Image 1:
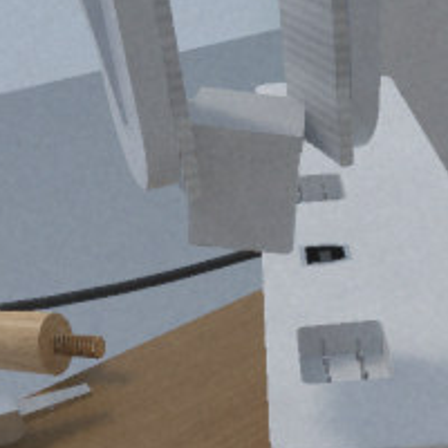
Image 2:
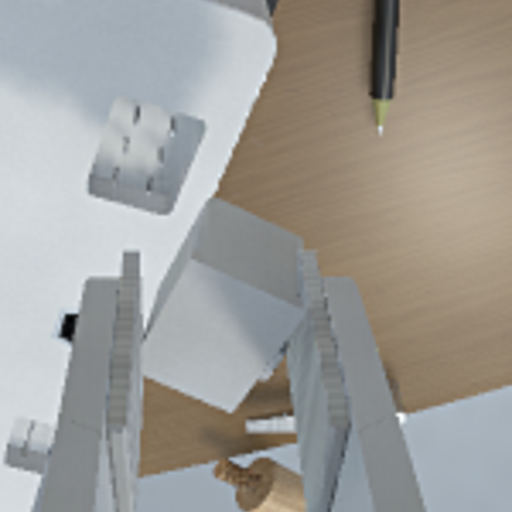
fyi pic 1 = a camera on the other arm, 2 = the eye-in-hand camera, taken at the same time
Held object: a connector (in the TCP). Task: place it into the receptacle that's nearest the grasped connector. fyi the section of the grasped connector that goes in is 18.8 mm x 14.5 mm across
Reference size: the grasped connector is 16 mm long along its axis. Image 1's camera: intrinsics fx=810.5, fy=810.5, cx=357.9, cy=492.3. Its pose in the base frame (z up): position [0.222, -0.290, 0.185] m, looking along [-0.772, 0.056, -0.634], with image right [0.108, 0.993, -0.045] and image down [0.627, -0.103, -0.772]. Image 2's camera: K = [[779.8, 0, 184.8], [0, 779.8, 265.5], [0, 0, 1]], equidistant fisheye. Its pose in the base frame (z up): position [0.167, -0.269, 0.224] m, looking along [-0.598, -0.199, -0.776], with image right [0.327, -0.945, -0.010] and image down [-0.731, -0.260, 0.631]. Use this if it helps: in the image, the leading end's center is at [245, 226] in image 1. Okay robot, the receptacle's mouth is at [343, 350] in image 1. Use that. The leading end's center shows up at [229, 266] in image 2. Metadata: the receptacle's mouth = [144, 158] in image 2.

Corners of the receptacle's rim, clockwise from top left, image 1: [295, 327], [381, 319], [397, 376], [301, 385]
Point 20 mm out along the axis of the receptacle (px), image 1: [336, 232]
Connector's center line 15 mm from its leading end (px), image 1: [248, 116]
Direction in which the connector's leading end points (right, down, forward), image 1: [-0.12, 0.78, 0.61]
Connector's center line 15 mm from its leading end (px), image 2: [214, 337]
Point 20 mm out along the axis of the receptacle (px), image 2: [136, 234]
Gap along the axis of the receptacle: 22.3 mm
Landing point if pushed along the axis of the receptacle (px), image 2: [224, 178]
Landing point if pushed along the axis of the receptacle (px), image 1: [263, 360]
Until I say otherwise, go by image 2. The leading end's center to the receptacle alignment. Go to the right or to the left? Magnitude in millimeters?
Left, 12.8 mm
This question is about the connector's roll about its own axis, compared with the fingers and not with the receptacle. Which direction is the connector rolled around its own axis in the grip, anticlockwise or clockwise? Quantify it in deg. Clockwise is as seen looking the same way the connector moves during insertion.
Clockwise, 23°
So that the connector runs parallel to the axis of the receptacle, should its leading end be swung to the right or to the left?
Left
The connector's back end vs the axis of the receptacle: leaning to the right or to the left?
Left
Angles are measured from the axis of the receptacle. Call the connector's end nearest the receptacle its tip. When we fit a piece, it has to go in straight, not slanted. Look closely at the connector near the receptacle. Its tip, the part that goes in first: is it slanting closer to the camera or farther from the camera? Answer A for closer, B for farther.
B
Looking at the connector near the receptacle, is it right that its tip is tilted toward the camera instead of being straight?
No
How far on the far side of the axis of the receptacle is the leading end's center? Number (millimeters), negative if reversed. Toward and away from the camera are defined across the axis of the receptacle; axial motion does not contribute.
3.5
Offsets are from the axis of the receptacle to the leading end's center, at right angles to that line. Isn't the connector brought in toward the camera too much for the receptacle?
No
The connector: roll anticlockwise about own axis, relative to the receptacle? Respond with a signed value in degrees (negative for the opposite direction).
-4
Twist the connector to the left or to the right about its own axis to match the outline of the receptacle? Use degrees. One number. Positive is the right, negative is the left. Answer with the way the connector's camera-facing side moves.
-4
